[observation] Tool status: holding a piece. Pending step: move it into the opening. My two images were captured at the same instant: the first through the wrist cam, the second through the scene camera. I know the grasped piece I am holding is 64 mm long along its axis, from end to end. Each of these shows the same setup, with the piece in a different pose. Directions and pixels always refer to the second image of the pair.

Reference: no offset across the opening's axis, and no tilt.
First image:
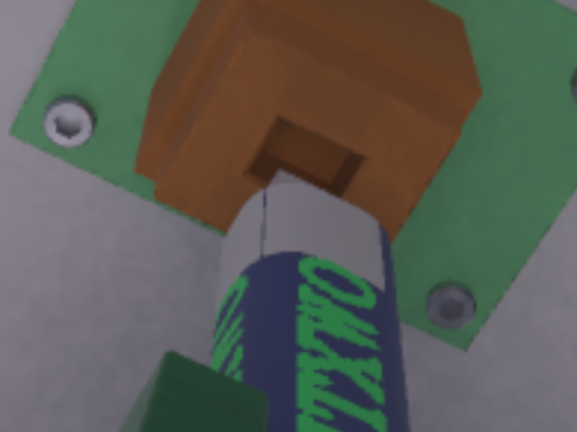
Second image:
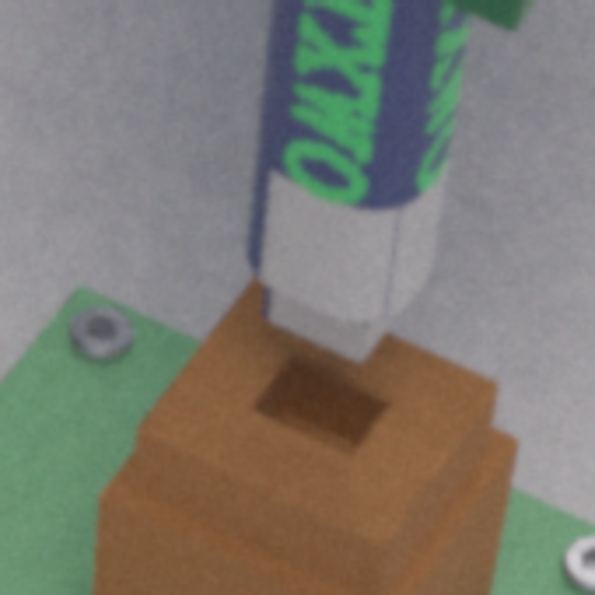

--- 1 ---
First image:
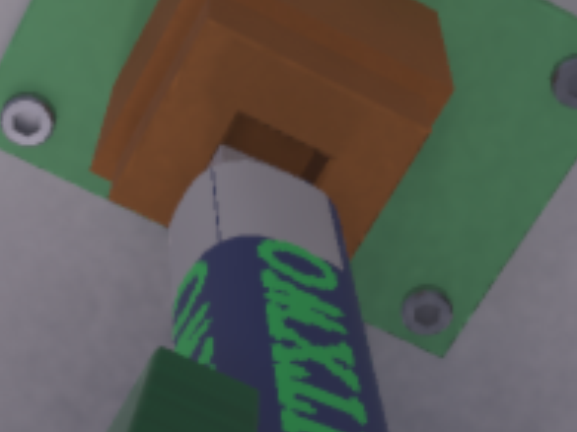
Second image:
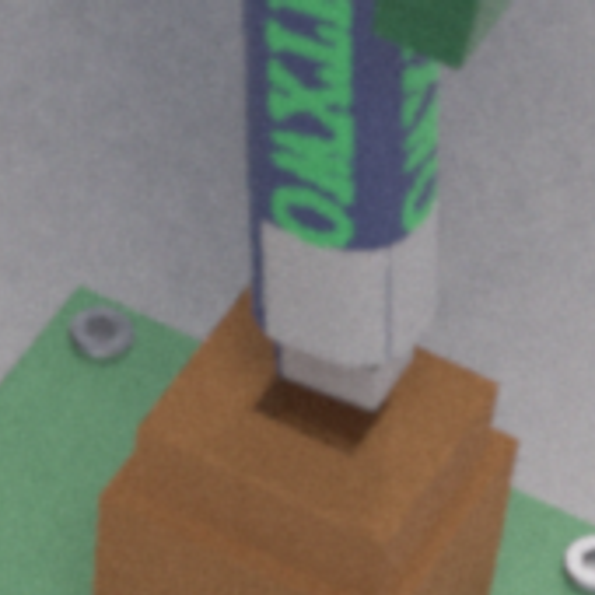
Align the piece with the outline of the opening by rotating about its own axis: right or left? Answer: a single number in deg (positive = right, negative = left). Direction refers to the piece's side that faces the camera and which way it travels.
0
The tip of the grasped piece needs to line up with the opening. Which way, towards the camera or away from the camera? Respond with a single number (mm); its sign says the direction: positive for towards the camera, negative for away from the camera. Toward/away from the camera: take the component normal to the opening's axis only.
0.6
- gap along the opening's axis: 3.9 mm

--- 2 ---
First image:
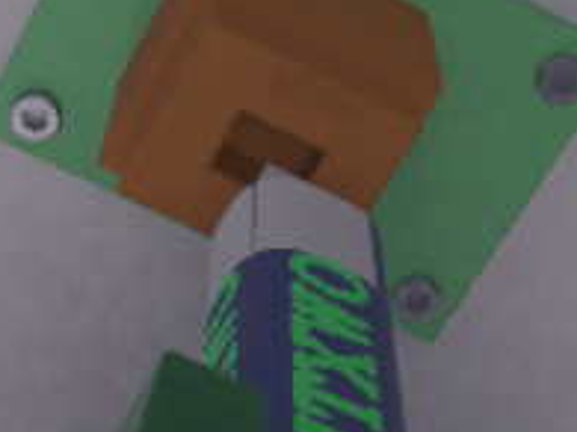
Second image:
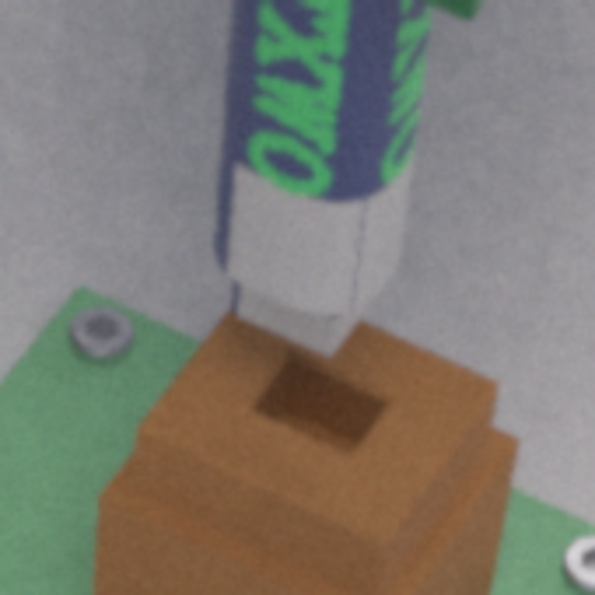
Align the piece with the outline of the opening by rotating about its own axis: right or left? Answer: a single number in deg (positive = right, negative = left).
0
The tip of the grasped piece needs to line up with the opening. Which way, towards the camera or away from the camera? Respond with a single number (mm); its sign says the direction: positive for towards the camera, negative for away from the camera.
-0.7
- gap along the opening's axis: 11.4 mm

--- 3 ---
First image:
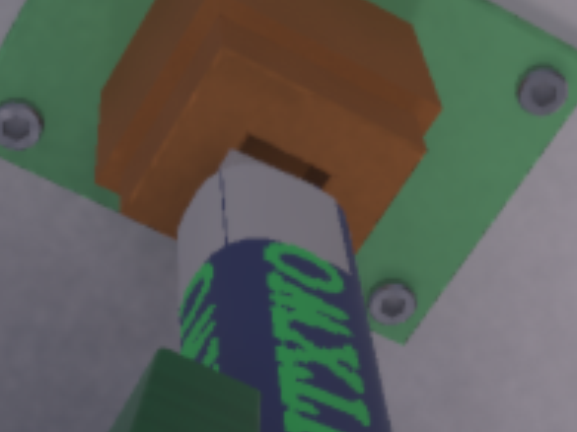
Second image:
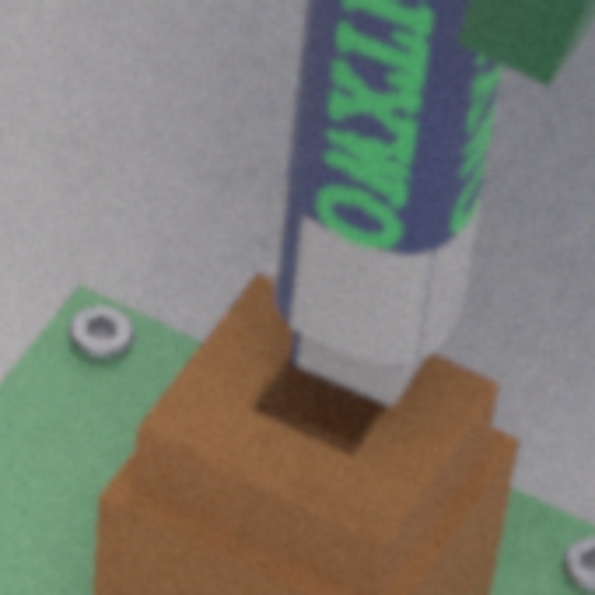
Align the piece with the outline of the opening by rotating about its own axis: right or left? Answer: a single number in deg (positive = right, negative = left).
-2
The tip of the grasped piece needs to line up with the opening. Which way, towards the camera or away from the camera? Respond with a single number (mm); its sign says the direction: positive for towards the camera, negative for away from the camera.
-4.5
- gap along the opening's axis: 10.8 mm
